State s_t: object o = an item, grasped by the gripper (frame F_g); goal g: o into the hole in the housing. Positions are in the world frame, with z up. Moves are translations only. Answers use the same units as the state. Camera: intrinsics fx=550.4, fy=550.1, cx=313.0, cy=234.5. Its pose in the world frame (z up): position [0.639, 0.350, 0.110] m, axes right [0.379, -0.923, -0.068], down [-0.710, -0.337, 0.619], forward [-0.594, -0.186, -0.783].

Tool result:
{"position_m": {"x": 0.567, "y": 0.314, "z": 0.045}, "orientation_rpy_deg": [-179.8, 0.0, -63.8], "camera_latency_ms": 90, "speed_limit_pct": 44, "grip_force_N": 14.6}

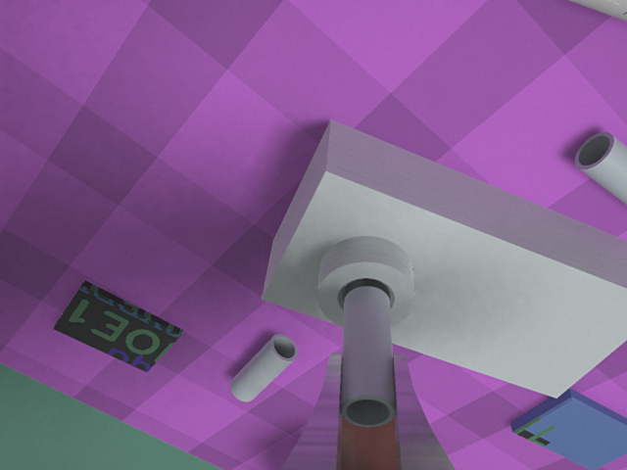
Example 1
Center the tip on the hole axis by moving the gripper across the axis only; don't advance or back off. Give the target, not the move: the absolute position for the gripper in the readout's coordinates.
{"x": 0.567, "y": 0.314, "z": 0.045}

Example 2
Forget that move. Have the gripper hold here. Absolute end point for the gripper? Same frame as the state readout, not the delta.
{"x": 0.567, "y": 0.314, "z": 0.045}
